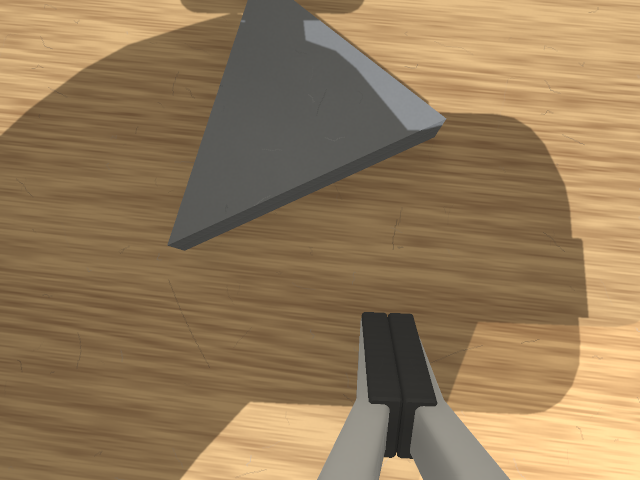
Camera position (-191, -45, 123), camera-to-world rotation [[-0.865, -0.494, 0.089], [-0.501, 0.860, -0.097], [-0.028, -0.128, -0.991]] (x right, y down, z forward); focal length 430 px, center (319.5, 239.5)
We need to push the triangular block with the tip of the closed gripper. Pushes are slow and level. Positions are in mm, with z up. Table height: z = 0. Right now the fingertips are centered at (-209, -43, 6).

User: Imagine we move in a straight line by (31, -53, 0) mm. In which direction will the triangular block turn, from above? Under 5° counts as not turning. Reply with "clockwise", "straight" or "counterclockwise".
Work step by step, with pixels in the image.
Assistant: The push goes from (385, 337) to (380, 115).
In the image, it goes mostly up.
The center of mass is at (292, 118).
The push's line passes right of the center of mass.
Pushing up, right of the center of mass, turns it counterclockwise.
Answer: counterclockwise
